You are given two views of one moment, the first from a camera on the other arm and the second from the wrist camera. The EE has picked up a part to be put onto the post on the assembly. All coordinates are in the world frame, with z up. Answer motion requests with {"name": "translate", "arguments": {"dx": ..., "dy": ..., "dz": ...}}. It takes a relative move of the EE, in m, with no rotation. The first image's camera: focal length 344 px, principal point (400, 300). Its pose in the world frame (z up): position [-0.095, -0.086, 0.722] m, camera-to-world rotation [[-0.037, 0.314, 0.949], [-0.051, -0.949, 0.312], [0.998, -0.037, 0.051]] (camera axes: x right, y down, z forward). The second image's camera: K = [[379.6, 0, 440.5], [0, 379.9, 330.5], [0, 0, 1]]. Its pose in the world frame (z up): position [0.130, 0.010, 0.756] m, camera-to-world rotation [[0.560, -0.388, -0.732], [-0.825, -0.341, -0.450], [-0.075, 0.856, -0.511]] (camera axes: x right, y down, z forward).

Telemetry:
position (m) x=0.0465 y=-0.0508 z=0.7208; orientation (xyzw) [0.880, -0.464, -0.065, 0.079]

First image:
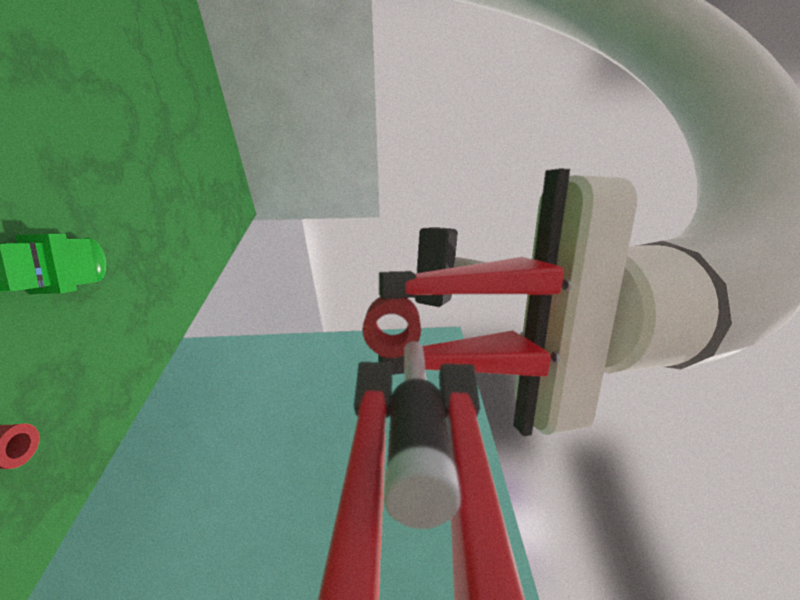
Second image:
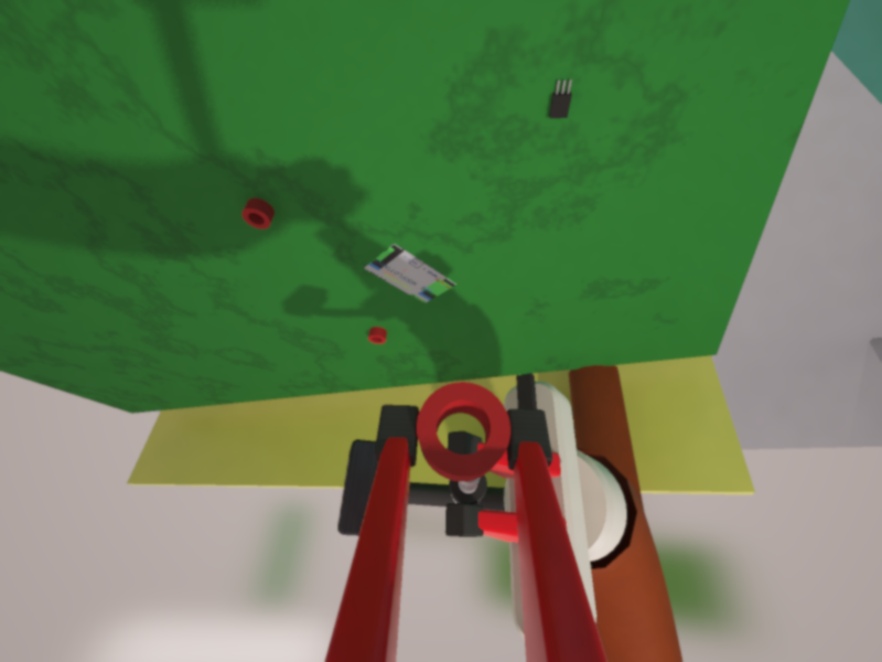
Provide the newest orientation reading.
[0.880, -0.464, -0.065, 0.079]
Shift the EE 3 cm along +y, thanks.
{"name": "translate", "arguments": {"dx": 0.0000, "dy": 0.0300, "dz": 0.0000}}
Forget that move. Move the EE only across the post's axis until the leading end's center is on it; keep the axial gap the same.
{"name": "translate", "arguments": {"dx": 0.0012, "dy": -0.0026, "dz": 0.0085}}
